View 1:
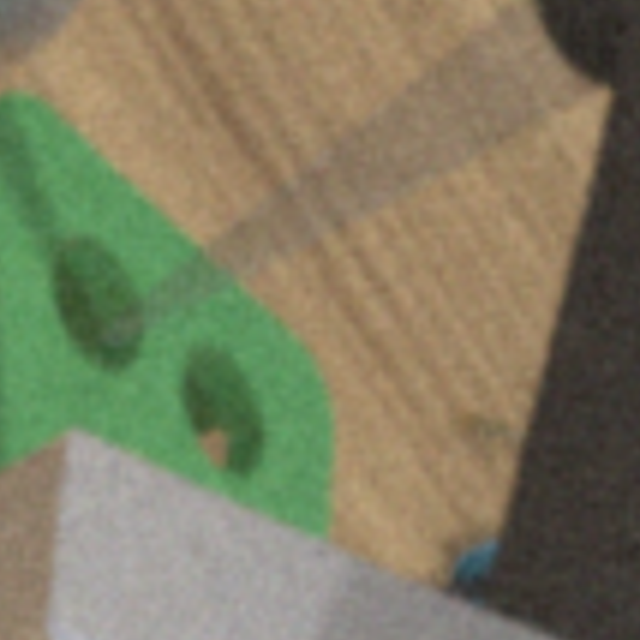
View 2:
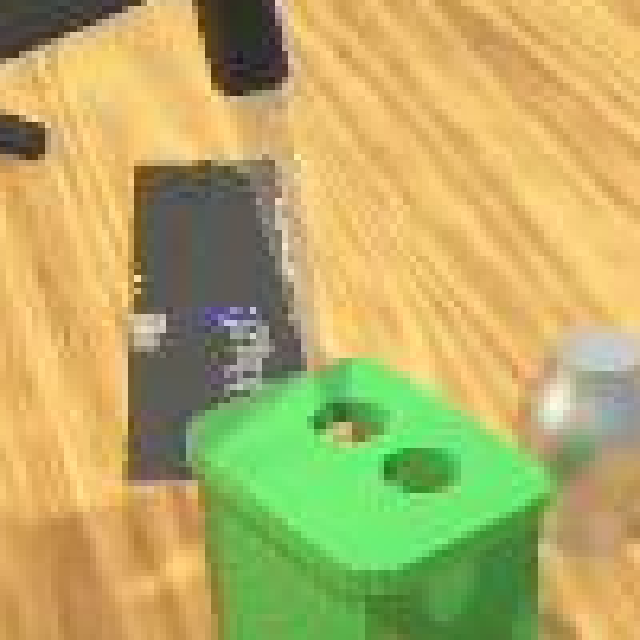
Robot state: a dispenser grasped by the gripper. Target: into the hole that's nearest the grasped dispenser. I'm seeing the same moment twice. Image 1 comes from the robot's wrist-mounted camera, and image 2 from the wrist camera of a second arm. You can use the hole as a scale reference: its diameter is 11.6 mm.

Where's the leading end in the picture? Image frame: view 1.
[110, 335]
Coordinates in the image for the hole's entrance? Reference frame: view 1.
[98, 302]
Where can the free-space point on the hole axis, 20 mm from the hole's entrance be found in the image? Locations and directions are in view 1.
[308, 219]
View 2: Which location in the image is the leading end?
[329, 419]
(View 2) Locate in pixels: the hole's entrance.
[349, 419]
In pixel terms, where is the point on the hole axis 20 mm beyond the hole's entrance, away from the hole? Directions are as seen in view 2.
[344, 300]
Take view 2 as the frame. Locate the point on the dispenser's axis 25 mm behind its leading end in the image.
[292, 256]
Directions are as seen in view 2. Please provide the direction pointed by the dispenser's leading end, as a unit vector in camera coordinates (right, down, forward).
[0.15, 0.88, 0.46]
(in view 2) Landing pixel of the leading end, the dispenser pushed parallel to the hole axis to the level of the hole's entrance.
[330, 429]
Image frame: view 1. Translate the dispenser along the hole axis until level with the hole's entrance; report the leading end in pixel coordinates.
[93, 341]
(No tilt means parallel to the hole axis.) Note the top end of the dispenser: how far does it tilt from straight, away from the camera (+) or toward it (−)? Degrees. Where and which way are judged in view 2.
10°
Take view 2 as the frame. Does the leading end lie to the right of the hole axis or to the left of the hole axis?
Left
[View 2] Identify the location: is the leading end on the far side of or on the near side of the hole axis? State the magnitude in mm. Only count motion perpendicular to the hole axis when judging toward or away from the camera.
2.3 mm to the near side
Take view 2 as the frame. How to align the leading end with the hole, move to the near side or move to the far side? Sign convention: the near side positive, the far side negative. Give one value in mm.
-2.3
